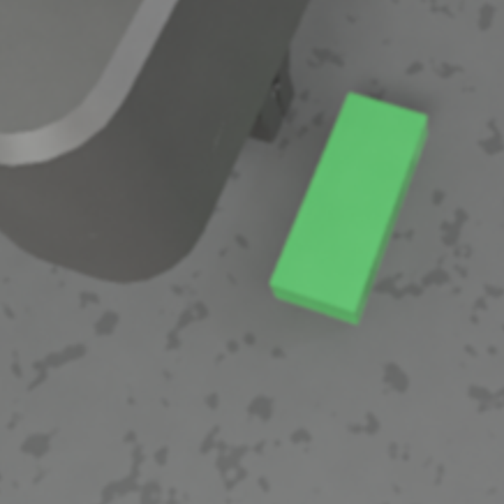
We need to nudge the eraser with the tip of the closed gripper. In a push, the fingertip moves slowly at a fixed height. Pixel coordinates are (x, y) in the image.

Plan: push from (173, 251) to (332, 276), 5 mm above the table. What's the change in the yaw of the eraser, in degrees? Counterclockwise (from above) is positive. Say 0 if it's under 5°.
29
